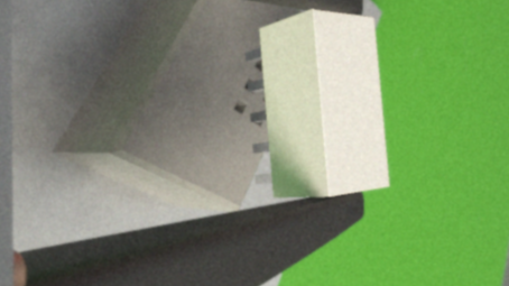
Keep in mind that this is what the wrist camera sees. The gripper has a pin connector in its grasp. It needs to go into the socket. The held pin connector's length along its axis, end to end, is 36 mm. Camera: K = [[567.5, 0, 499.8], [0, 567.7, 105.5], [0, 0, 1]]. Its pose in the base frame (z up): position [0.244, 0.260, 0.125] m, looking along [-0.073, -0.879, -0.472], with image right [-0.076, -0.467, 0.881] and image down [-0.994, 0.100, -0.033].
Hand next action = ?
Swing the pin connector's rear end 5.5° down in the image and 9.3° farther from the camera, pivoting on its leading end. Turn it 30.2° clockwise, as seen from its rear end. Move the pin connector 13.6 mm up in the image and 27.7 mm farther from the camera. Then guide it straight in.
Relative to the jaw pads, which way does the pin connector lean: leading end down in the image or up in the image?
Down
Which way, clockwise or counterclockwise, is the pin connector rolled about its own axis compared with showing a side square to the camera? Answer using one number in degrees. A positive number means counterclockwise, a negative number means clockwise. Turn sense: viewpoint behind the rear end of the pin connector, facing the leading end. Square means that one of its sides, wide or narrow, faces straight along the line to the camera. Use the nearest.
-8.1
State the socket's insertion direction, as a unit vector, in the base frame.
[0.00, 0.00, -1.00]
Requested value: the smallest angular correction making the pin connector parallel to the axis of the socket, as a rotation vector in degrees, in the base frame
[9, -6, 0]
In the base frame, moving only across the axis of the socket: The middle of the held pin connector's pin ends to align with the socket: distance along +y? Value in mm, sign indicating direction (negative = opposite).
-28.0
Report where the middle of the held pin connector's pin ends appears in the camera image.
(268, 117)
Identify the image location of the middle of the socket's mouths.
(270, 71)
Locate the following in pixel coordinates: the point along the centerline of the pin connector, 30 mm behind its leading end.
(337, 104)
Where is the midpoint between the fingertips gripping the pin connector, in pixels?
(354, 103)
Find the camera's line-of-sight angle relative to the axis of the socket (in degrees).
40.1°
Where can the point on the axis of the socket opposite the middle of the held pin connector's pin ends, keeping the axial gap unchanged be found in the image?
(339, 65)
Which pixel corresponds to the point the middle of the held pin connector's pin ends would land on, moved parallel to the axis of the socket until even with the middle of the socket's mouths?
(196, 119)
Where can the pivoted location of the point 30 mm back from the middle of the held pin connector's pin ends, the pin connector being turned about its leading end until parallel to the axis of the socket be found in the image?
(354, 114)
